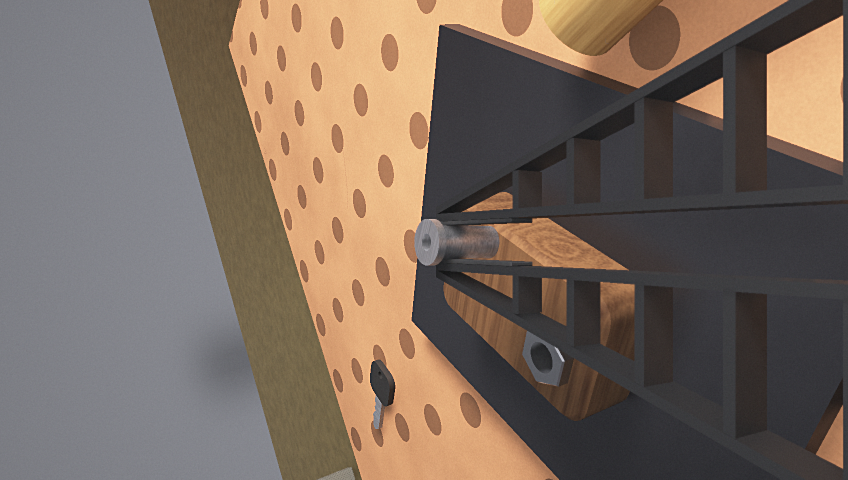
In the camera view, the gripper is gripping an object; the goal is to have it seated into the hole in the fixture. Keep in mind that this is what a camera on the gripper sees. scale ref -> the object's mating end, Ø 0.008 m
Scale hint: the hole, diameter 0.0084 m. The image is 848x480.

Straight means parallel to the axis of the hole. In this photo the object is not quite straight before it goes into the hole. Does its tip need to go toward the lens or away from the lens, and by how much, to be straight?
Toward the lens, 5°

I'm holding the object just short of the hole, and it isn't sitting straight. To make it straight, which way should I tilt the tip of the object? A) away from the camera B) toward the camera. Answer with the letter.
B

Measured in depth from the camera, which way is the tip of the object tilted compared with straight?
Away from the camera

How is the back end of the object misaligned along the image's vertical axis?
Tilted up

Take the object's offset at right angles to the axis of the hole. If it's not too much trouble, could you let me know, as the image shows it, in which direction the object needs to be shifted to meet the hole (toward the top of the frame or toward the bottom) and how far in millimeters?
Toward the bottom of the frame, 31.2 mm
